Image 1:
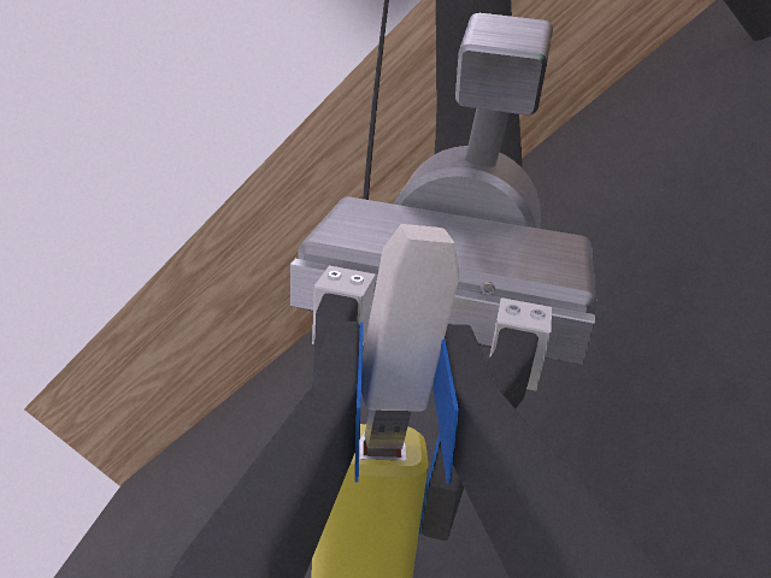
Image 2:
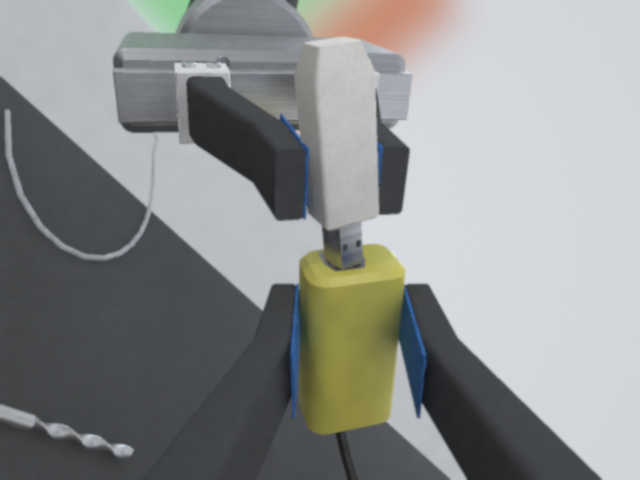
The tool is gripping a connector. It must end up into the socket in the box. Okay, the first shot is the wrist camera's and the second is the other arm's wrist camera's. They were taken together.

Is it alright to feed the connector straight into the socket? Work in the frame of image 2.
No. Swing the connector's back end 5° right, pivoting on its tip. Twist it 10° clockwise, as seen from its back end. Shift the connector 1.3 mm away from the camera. Then slide it straight in.
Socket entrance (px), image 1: [381, 445]
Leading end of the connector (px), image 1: [381, 438]
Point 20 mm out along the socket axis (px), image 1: [389, 370]
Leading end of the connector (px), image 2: [345, 259]
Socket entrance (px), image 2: [343, 260]
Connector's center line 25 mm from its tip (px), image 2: [339, 162]
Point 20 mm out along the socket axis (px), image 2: [346, 183]
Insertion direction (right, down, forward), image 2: [-0.01, 0.89, 0.45]
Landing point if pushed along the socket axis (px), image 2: [345, 262]
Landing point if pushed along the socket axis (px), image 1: [381, 441]
